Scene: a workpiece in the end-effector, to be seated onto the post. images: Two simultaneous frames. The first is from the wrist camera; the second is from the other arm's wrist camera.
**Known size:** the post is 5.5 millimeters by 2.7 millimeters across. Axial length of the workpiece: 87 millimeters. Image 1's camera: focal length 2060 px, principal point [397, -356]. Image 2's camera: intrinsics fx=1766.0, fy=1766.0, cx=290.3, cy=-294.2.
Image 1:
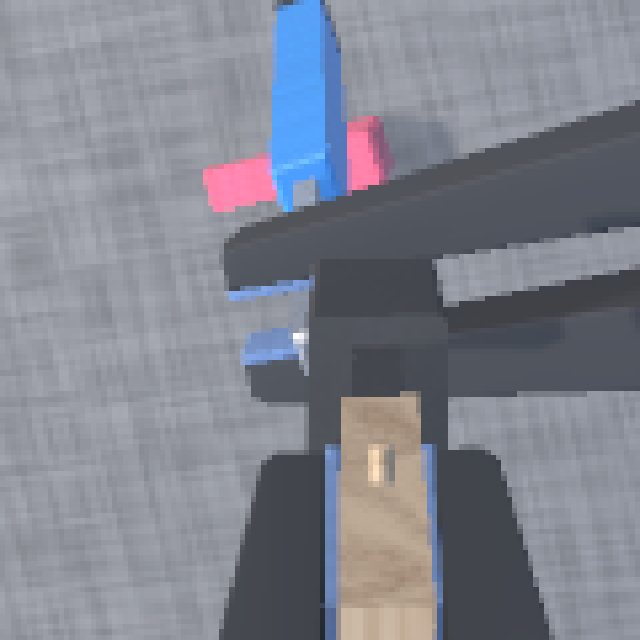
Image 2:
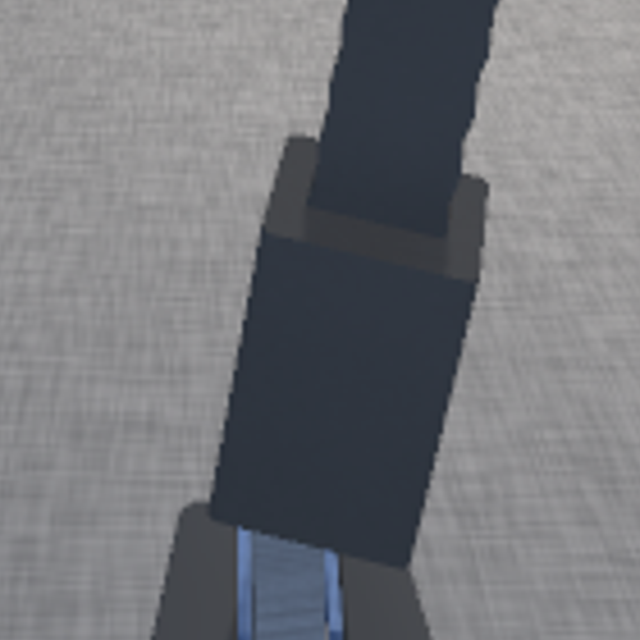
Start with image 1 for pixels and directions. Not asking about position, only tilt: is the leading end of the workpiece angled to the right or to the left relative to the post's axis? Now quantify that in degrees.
1° right

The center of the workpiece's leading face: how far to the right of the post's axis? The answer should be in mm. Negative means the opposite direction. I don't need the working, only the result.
6.0

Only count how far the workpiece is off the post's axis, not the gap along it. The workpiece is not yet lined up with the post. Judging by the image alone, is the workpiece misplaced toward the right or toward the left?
Toward the right

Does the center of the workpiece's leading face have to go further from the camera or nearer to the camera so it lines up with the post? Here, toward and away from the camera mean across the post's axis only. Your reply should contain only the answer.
further

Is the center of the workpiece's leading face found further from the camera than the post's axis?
no

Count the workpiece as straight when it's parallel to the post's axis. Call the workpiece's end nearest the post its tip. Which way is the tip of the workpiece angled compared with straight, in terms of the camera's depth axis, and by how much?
Away from the camera, 10°

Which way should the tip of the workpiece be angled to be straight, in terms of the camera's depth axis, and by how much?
Toward the camera, 10°

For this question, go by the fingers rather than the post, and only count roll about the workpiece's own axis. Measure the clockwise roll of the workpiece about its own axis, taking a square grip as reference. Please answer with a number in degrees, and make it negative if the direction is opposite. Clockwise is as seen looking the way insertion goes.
0

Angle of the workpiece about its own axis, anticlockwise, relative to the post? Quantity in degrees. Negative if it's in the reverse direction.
-18

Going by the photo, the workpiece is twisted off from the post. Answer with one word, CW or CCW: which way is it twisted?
CW
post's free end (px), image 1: [313, 360]
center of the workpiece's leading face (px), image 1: [375, 335]
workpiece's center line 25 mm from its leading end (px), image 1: [377, 406]
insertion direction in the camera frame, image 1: [-0.05, -0.07, 1.00]
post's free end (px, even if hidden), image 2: [286, 451]
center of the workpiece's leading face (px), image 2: [318, 486]
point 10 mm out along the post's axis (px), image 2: [284, 345]
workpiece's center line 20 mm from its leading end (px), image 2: [366, 261]
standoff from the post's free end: 2.7 mm
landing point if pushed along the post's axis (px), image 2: [318, 515]
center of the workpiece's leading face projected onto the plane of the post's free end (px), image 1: [374, 324]
